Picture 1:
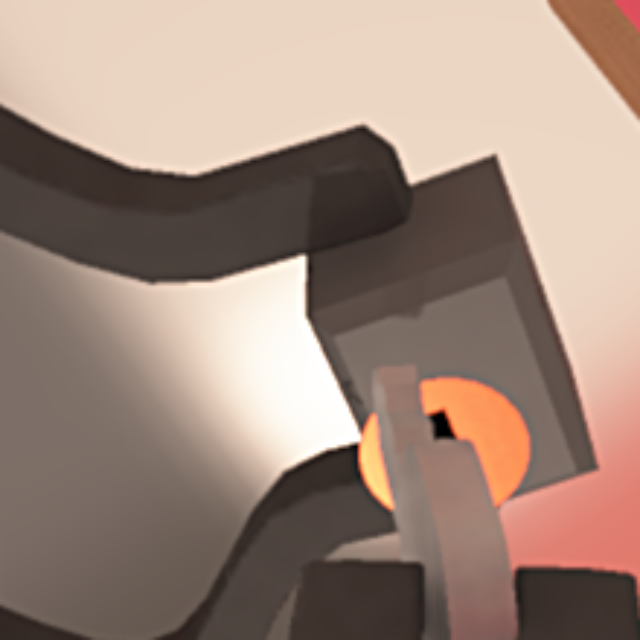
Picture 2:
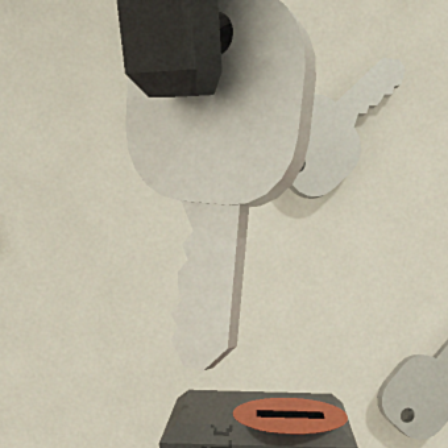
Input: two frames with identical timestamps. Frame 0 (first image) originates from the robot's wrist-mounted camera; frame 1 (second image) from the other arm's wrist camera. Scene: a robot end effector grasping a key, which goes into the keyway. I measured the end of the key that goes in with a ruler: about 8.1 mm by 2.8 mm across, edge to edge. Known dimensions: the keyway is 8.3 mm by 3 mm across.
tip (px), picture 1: (391, 381)
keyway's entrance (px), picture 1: (444, 453)
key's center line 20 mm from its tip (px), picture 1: (432, 539)
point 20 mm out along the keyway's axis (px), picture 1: (462, 598)
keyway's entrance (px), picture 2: (290, 414)
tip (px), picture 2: (198, 367)
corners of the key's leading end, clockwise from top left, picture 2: (184, 367), (194, 365), (213, 368), (203, 370)
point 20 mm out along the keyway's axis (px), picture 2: (298, 243)
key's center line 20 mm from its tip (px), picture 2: (212, 186)
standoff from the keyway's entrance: 5.7 mm
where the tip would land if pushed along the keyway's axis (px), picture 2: (199, 414)
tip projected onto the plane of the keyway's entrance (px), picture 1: (388, 346)

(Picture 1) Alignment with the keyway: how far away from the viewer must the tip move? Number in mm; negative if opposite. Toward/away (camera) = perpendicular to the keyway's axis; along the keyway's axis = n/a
10.4

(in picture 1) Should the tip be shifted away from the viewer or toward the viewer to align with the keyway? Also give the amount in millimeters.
10.4 mm away

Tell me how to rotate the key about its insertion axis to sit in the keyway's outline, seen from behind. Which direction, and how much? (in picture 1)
Counterclockwise, 21 degrees

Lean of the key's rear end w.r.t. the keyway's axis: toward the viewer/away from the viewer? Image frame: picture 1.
away

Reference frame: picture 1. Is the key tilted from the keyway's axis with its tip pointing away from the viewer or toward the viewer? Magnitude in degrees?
3° toward
